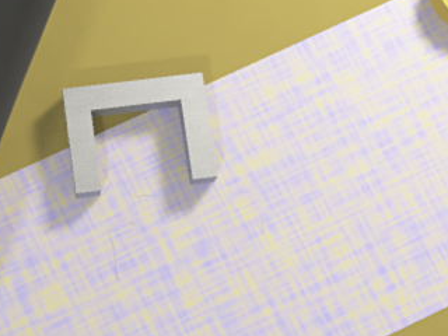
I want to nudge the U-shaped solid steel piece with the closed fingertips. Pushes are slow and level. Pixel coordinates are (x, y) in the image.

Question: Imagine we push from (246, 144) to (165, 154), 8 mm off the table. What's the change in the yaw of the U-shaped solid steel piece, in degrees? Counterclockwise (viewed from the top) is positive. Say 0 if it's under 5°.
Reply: -20

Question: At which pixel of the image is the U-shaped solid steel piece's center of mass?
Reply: (137, 123)

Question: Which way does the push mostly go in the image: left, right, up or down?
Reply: left
